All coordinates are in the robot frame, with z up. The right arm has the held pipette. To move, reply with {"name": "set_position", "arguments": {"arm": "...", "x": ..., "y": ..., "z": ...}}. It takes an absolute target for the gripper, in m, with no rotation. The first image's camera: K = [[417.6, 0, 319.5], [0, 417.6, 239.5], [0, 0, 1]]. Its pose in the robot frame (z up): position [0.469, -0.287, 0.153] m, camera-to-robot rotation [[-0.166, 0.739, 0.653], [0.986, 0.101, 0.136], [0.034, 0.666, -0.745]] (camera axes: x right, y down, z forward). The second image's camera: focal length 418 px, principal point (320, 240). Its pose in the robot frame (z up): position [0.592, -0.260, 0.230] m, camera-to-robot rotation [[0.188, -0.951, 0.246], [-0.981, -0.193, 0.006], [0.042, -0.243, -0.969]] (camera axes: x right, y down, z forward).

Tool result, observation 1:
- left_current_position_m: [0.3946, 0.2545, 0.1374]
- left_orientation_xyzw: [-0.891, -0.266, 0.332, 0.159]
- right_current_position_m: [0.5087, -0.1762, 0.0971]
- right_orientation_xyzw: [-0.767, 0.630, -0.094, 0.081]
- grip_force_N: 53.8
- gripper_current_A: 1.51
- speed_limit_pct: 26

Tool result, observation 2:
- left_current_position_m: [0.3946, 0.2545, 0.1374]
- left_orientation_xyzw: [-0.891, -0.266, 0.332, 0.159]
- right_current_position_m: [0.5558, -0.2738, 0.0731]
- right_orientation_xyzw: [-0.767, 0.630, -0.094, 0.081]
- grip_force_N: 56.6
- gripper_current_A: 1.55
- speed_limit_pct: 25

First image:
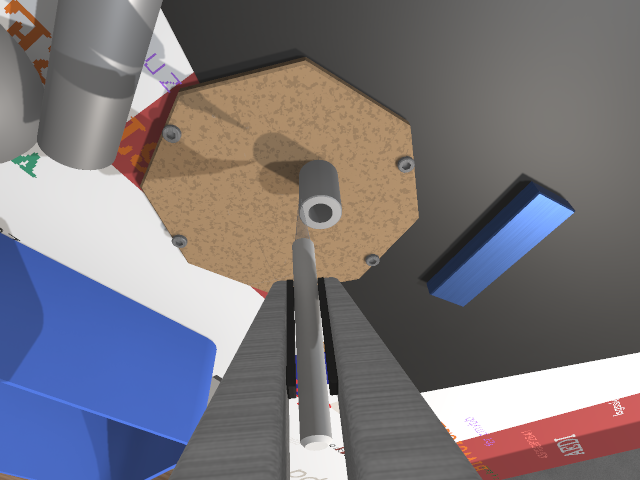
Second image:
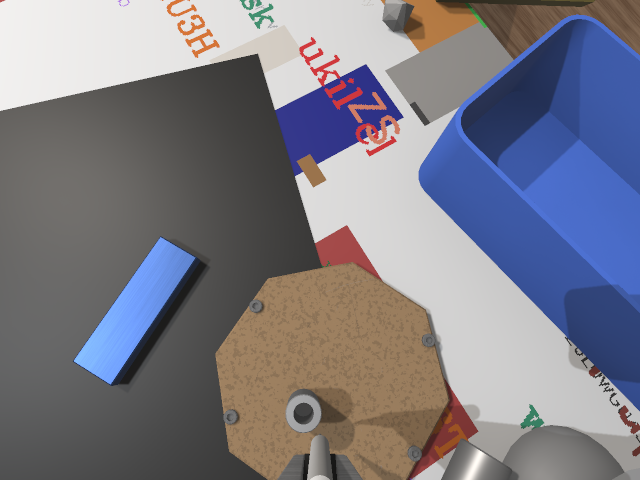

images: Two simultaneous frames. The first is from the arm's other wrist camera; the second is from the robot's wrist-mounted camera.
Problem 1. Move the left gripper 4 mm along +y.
{"name": "set_position", "arguments": {"arm": "left", "x": 0.3946, "y": 0.2585, "z": 0.1374}}

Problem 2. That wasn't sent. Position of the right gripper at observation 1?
[0.5087, -0.1762, 0.0971]
